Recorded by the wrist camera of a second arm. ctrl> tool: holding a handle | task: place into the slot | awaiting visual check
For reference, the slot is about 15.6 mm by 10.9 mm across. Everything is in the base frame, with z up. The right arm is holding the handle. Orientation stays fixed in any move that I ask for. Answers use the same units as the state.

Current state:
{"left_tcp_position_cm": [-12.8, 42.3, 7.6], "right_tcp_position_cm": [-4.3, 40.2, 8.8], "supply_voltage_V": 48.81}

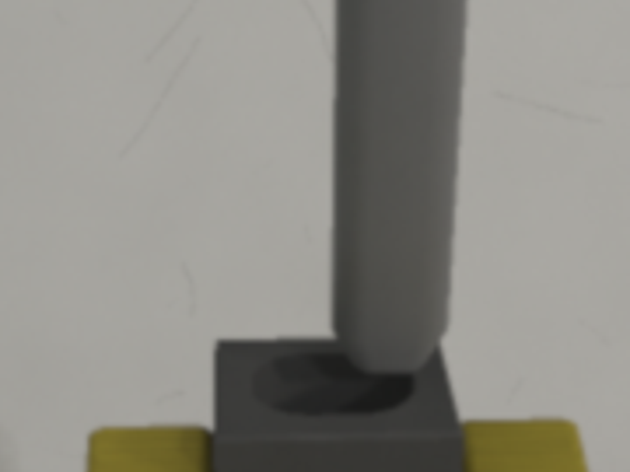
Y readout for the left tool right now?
42.3 cm

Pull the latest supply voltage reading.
48.81 V
